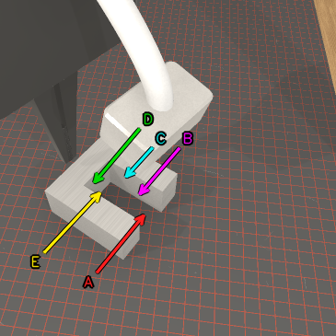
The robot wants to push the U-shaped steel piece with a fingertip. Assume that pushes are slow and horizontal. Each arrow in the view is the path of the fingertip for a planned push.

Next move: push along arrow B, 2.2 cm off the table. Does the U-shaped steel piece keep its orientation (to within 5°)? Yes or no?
No
